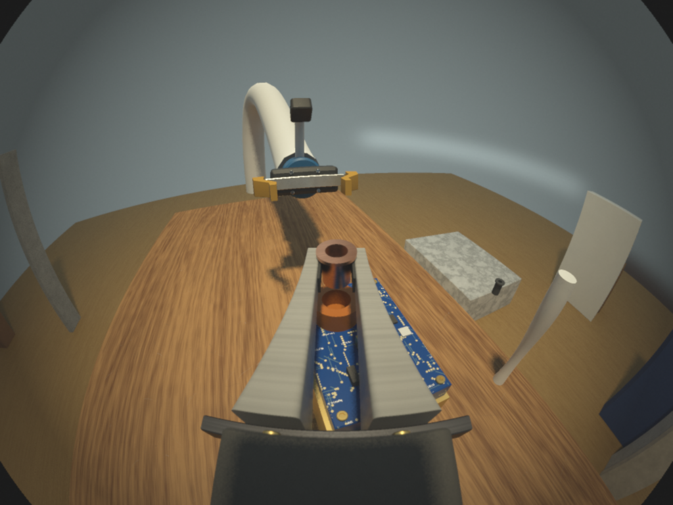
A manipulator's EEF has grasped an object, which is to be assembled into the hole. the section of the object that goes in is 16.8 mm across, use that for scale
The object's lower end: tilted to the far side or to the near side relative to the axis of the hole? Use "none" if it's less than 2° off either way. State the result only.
far side
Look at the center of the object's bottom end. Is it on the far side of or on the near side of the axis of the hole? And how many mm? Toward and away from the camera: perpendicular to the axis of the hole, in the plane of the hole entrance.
1 mm to the near side
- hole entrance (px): (336, 299)
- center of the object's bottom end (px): (336, 279)
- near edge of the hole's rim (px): (336, 309)
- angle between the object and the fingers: 90°
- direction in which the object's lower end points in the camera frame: [0.00, 0.81, 0.59]
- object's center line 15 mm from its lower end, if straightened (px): (336, 257)
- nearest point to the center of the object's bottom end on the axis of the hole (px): (336, 278)
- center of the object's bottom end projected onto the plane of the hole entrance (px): (336, 300)
